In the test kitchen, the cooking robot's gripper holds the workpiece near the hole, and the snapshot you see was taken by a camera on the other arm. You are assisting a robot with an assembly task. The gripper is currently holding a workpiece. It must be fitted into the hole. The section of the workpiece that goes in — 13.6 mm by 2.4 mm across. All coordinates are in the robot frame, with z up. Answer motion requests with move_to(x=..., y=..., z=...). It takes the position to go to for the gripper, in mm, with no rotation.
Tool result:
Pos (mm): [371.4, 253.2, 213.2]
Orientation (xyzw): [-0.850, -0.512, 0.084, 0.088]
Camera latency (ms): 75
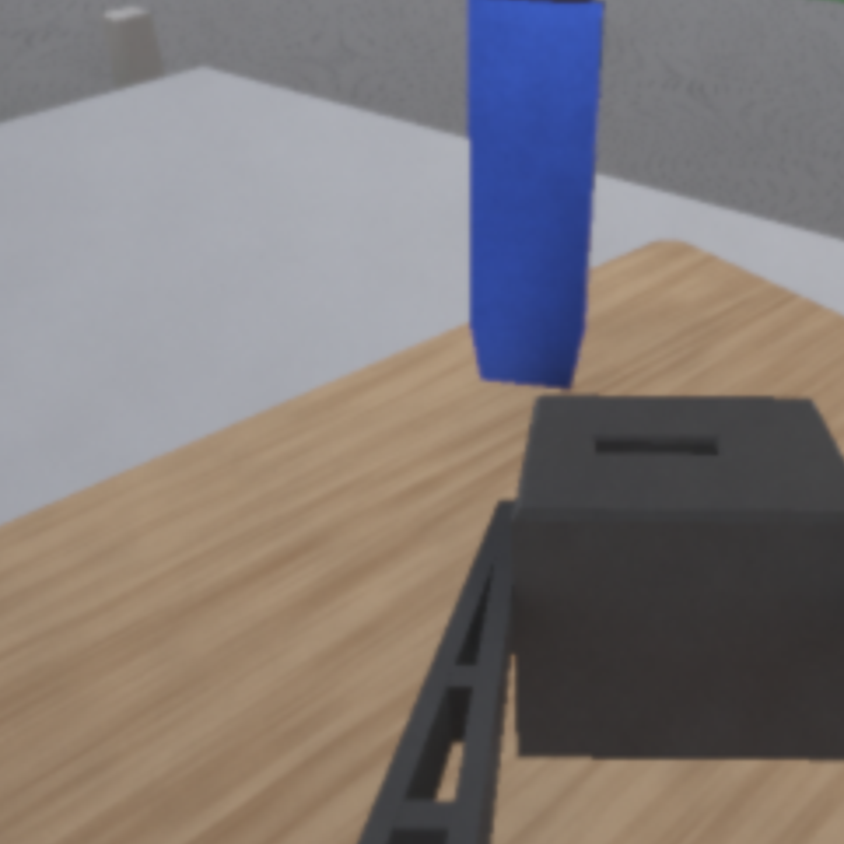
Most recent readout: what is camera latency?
75 ms
